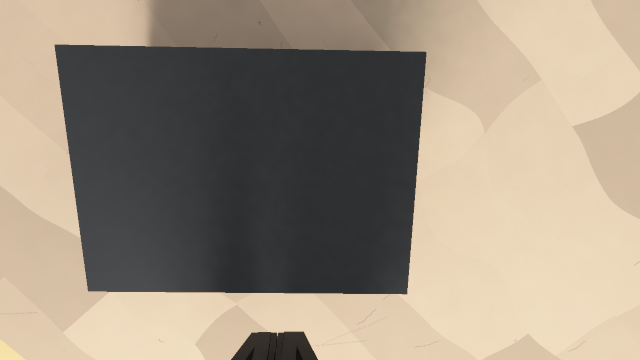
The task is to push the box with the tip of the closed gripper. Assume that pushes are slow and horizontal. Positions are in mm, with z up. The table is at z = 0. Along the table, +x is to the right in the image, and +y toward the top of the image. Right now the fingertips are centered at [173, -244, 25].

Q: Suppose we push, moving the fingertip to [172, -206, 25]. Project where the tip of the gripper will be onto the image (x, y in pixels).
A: [268, 210]

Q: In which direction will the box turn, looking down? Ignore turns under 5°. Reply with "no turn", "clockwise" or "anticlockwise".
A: no turn
